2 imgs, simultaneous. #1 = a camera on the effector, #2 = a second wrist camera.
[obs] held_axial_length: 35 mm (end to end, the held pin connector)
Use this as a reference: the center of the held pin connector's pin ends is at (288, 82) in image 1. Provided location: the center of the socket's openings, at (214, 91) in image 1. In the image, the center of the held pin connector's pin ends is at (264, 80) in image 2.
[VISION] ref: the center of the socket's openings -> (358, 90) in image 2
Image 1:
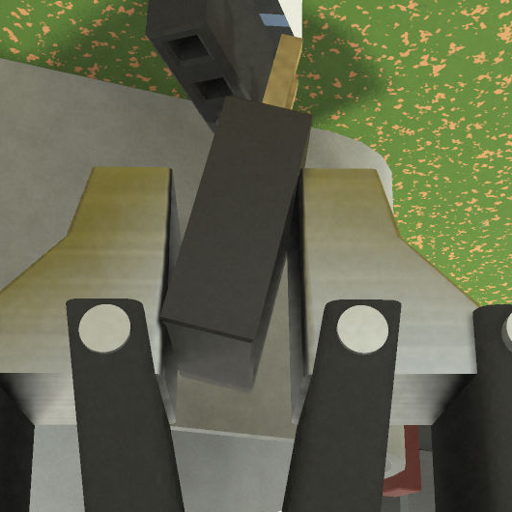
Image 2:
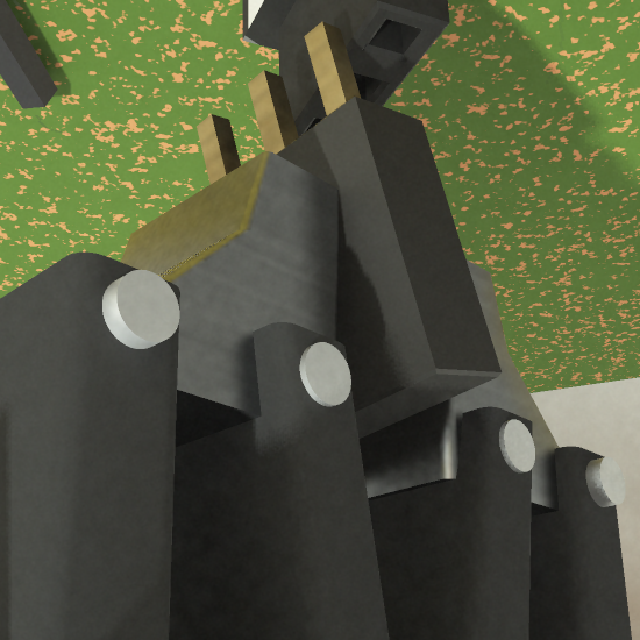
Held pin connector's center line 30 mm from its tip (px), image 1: (223, 317)
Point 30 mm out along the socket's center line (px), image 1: (201, 317)
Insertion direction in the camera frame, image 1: [0.03, -0.92, 0.40]
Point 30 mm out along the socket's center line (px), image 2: (372, 369)
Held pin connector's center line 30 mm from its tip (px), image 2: (342, 370)
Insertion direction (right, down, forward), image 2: [-0.03, -0.92, 0.40]
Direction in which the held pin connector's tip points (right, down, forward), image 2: [-0.25, -0.92, 0.30]
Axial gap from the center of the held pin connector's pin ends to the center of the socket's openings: 1 mm
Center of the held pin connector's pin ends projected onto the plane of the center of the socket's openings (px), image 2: (264, 69)
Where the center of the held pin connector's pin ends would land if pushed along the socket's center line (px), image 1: (288, 74)
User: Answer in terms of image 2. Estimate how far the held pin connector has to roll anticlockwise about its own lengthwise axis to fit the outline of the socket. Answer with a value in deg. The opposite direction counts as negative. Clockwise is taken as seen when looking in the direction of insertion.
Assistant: +21
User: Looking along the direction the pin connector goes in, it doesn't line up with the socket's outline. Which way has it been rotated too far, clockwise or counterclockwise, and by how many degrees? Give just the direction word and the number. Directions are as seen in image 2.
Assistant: clockwise 21
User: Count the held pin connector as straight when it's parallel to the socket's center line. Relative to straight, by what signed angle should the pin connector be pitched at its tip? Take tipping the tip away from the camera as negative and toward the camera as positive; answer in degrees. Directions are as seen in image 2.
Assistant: -6°
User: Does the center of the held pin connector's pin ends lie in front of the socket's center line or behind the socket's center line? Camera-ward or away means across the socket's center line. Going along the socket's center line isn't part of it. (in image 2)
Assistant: In front
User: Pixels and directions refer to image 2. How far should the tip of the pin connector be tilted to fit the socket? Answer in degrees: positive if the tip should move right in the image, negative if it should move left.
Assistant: +12°
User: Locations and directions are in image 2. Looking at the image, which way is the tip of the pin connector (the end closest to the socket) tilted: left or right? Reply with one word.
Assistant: left
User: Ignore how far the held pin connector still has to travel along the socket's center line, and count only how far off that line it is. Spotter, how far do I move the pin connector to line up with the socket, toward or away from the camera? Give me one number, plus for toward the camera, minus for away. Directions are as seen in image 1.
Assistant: -4 mm
